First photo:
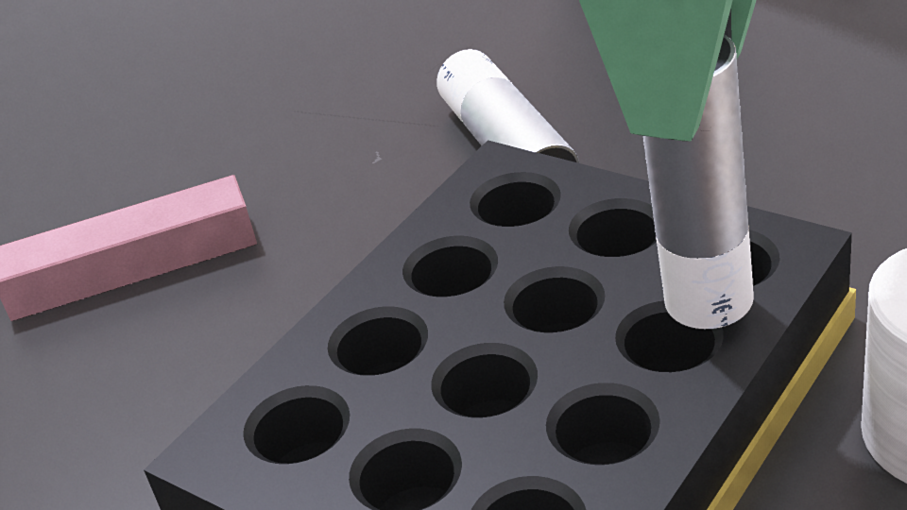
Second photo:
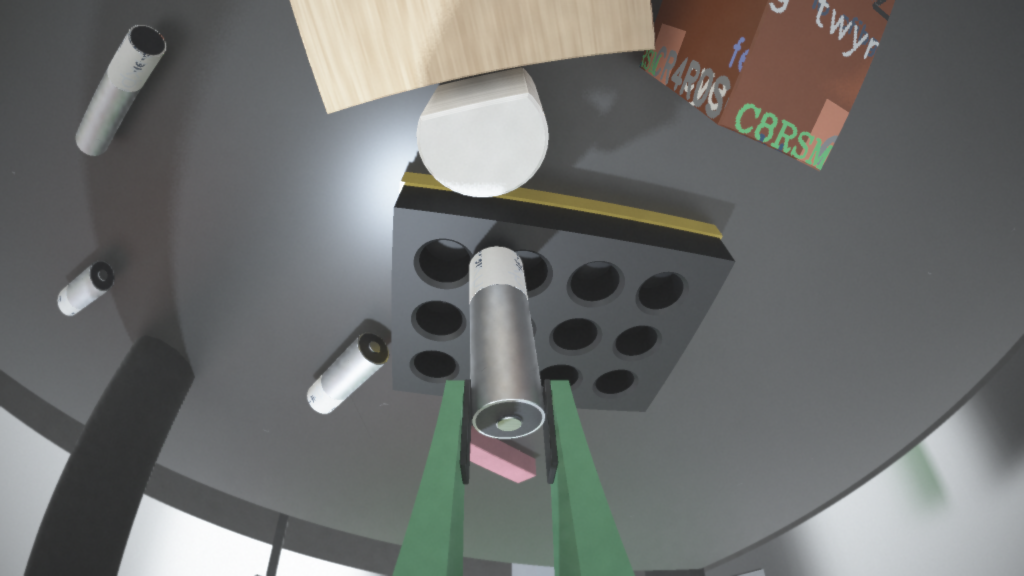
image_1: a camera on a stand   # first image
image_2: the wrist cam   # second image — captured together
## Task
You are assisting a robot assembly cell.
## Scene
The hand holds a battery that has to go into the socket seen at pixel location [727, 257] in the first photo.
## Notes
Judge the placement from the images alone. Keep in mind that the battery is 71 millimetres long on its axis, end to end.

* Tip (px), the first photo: (708, 299)
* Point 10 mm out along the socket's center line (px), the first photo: (727, 226)
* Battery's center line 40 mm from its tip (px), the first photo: (695, 167)
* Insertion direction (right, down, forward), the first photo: [0.15, 0.78, 0.61]
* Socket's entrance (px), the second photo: (444, 265)
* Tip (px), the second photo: (495, 267)
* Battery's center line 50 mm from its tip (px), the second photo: (504, 366)
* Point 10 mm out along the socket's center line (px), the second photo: (441, 280)
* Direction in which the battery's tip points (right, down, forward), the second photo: [-0.08, -0.65, 0.76]
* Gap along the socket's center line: 3.9 mm
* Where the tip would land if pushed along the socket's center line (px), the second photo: (495, 262)
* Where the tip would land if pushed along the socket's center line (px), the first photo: (709, 311)
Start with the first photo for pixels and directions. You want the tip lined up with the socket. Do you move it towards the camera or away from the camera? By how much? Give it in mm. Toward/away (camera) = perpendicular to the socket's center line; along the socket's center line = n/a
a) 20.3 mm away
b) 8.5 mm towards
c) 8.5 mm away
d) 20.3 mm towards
a
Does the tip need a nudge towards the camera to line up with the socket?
No
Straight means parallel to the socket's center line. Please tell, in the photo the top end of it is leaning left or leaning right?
left
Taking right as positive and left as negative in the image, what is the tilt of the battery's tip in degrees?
2°
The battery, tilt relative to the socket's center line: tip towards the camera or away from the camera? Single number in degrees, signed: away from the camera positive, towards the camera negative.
3
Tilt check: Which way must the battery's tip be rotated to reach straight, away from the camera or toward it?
The tip must be rotated 3° toward the camera.
